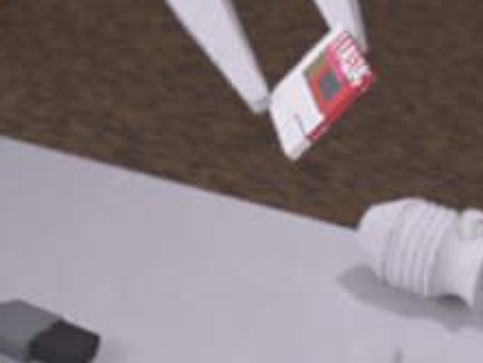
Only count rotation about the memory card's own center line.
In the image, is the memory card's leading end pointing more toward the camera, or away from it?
toward

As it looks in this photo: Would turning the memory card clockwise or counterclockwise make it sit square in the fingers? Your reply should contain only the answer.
clockwise

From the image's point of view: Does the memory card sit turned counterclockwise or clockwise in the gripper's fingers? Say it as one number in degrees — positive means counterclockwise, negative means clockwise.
18

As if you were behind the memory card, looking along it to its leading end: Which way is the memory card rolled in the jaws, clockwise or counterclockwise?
clockwise
